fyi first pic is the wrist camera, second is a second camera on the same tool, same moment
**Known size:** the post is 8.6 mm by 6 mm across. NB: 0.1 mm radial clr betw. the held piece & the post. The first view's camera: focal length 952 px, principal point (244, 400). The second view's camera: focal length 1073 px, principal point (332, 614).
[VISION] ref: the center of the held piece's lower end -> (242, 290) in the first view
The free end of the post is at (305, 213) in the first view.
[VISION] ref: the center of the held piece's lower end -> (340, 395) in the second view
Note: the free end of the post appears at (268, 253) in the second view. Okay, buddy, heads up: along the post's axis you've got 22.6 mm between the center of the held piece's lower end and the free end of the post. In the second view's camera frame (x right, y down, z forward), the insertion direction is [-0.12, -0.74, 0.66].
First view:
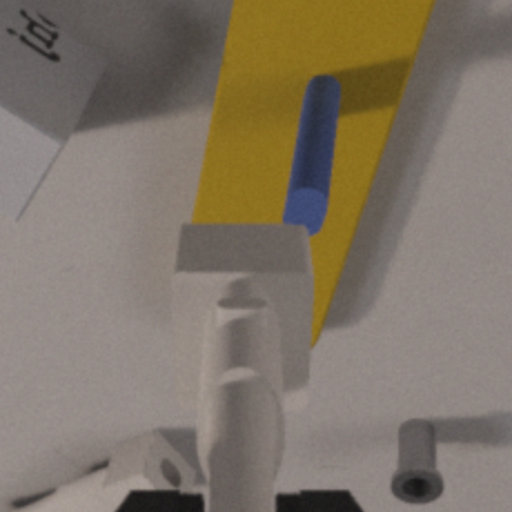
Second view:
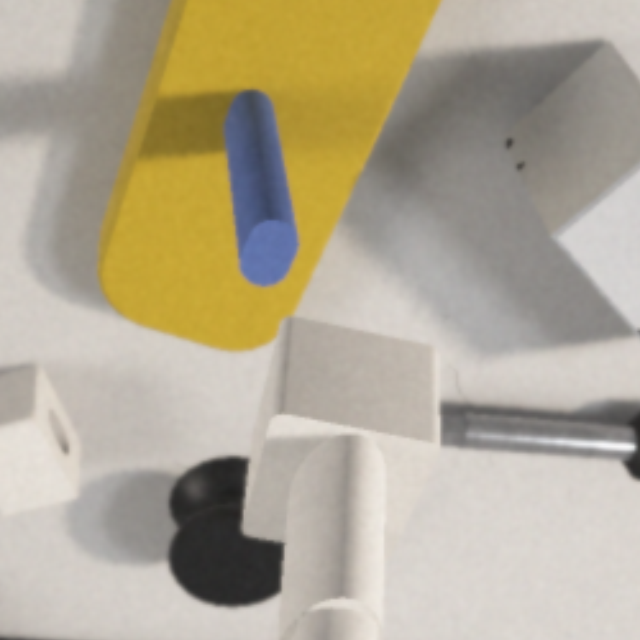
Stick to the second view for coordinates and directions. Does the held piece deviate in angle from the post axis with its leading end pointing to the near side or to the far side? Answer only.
near side
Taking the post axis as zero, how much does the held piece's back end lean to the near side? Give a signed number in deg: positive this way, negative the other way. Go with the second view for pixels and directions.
-7.0
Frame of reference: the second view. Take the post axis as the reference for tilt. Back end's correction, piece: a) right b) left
a
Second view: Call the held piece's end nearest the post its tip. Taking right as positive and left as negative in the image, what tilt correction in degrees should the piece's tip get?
-10.0°
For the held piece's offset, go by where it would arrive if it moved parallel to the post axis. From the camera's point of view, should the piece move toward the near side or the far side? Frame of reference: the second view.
Toward the near side.
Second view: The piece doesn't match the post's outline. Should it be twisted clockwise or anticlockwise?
clockwise
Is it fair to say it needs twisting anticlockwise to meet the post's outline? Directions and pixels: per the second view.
No
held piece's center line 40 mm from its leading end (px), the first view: (240, 490)
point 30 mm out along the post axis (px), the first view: (285, 346)
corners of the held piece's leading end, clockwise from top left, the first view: (177, 222), (308, 223), (302, 353), (181, 352)
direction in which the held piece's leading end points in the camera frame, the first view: [0.00, -0.57, 0.82]
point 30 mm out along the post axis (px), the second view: (292, 411)
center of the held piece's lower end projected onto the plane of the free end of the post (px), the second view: (317, 281)
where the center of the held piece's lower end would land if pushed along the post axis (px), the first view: (262, 195)
